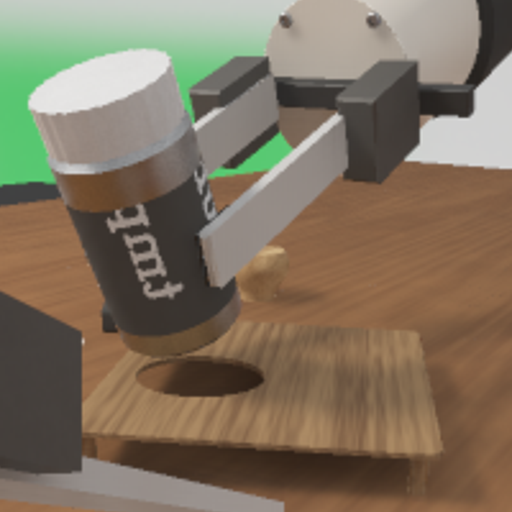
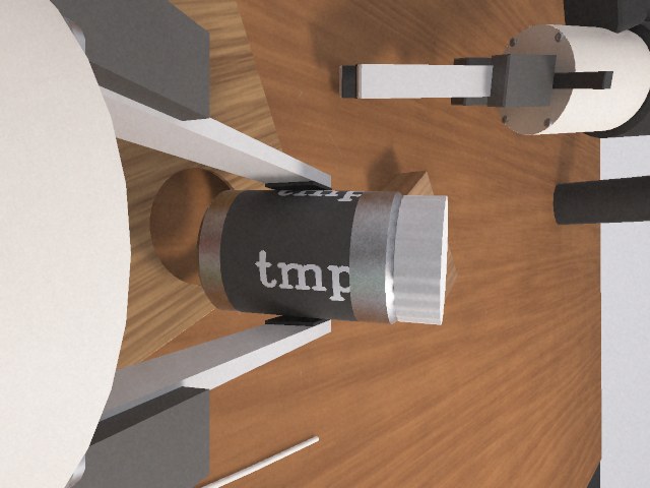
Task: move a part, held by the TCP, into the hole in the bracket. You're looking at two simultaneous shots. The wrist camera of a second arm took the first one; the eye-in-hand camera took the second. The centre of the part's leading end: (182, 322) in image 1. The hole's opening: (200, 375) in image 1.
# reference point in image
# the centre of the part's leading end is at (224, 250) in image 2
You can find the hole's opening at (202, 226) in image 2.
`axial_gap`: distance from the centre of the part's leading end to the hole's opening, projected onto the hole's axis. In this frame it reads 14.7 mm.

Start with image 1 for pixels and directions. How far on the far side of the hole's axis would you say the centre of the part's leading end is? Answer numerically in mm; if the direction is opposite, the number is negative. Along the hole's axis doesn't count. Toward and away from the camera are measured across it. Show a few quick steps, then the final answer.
Image 1: leading end at (182, 322), hole at (200, 375)
Image 2: leading end at (224, 250), hole at (202, 226)
Let g be the gap along the axis, d the offset away from image 1's camera, and s the offset to the right in image 1
s ≈ -5.3 mm
In image 1 it looks 16.1 mm out along the axis: 0.95 g + 0.31 d = 16.1
In image 2 it looks 6.6 mm out along the axis: 0.61 g - 0.67 d - 0.42 s = 6.6
Solving: g = 14.7 mm, d = 6.9 mm
Answer: 6.9
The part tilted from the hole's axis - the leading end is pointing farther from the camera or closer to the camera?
Farther
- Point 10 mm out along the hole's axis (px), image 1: (200, 343)
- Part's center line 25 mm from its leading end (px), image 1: (157, 248)
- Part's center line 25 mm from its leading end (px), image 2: (296, 253)
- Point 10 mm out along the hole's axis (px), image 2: (221, 225)
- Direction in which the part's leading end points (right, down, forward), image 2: [-0.96, -0.04, 0.27]
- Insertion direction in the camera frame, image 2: [-0.79, 0.00, 0.62]
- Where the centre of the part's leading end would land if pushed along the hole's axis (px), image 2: (197, 250)
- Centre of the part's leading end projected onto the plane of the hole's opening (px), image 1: (183, 368)
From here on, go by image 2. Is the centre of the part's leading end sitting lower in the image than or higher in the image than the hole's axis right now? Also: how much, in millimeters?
8.2 mm lower
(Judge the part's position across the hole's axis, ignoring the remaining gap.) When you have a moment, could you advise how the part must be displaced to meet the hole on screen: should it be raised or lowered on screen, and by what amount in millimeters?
Raised, 8.2 mm
